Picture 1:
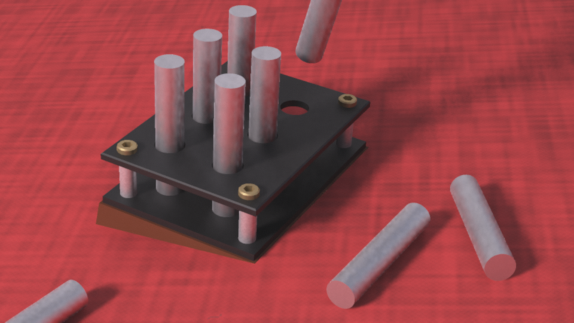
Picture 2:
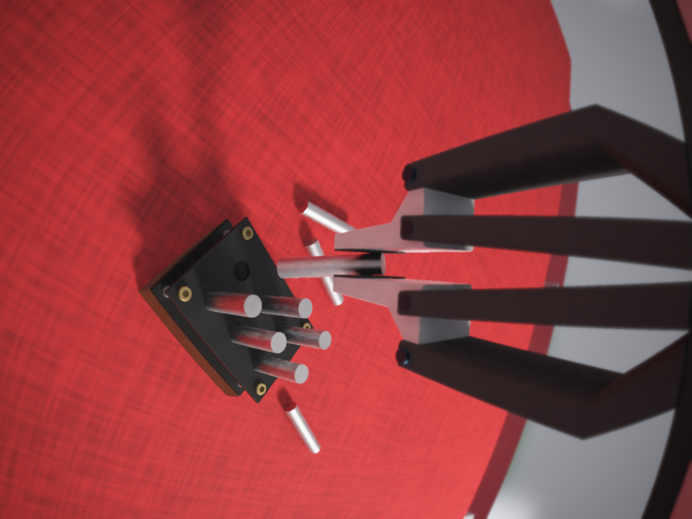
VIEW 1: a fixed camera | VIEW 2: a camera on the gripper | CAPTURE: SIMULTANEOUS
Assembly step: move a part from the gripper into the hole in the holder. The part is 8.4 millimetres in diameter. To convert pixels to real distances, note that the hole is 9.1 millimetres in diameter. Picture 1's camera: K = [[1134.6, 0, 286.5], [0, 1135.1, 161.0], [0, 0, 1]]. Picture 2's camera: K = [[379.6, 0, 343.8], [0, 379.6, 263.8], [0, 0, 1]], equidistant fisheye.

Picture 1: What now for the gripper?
Swing the part's rear end 10 deg left and 17 deg away from the camera, pivoting on its leading end. Shift the part 3.3 mm left and 3.8 mm away from the camera. Then push it straight in.
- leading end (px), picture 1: (309, 53)
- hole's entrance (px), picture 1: (294, 107)
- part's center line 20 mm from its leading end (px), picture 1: (324, 4)
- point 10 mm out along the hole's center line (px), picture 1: (296, 79)
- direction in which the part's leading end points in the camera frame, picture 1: [-0.21, 0.62, 0.76]
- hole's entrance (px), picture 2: (241, 271)
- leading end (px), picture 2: (281, 268)
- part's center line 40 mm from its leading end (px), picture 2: (376, 263)
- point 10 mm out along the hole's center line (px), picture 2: (255, 271)
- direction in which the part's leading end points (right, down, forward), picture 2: [-0.95, 0.04, 0.31]
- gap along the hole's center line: 21.2 mm
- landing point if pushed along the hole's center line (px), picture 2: (250, 268)
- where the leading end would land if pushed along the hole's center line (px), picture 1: (304, 114)
